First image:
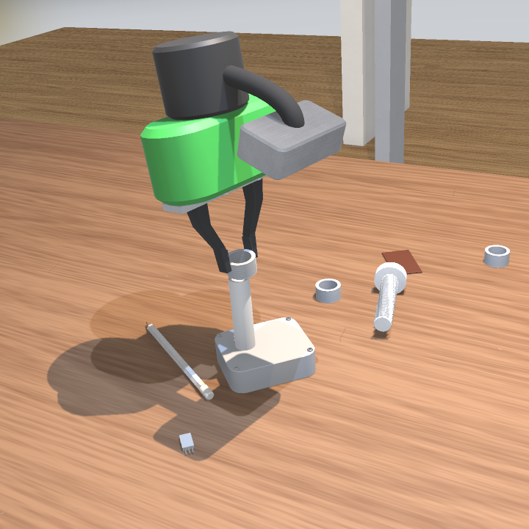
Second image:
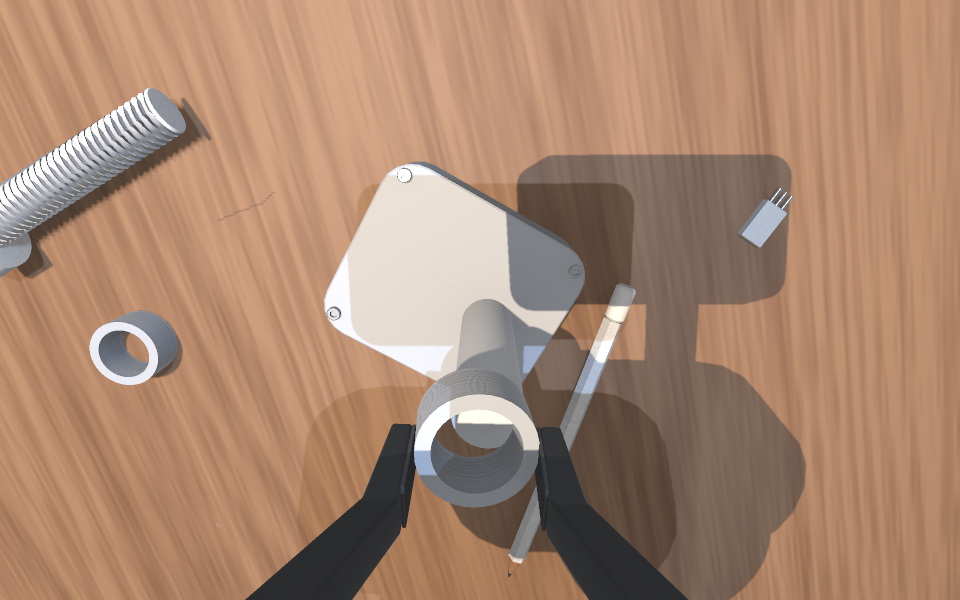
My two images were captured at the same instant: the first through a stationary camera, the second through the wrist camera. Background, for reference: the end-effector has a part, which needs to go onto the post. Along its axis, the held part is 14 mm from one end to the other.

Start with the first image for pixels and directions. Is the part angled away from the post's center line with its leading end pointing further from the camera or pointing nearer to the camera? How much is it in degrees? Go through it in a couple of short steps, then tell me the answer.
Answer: Leading end at (242, 271)
10 mm back along its center line: (240, 260)
If it were straight, that would be at (241, 260)
The difference has a component of 0.4 px nearer to the camera
At about 0.58 px/mm, that's 0.4 / 0.58 = 0.7 mm
Its rear end leans asin(0.7 / 10) = 4° that way, so its leading end points further from the camera
Answer: 4° further
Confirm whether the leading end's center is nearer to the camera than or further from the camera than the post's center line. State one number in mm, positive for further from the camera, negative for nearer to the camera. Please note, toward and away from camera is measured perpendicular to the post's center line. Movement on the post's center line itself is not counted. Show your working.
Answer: The first image: leading end at (242, 271), post at (238, 277)
The second image: leading end at (473, 419), post at (488, 415)
Let g be the gap along the axis, d the offset away from the first image's camera, and s the offset to the right in the first image
s ≈ 3.1 mm
In the first image it looks 4.1 mm out along the axis: 0.88 g + 0.48 d = 4.1
In the second image it looks -3.4 mm across the axis (right is positive): -0.7 d - 0.71 s = -3.4
Solving: g = 3.7 mm, d = 1.7 mm
Answer: 1.7
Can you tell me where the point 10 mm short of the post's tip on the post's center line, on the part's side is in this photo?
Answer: (237, 266)
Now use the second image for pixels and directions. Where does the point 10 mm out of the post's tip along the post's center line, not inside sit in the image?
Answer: (488, 438)
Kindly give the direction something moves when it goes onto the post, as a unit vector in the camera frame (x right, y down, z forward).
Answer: [0.01, -0.28, 0.96]
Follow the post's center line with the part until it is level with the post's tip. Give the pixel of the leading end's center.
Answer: (473, 411)
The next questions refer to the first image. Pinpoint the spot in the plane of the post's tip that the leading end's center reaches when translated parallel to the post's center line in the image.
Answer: (242, 275)
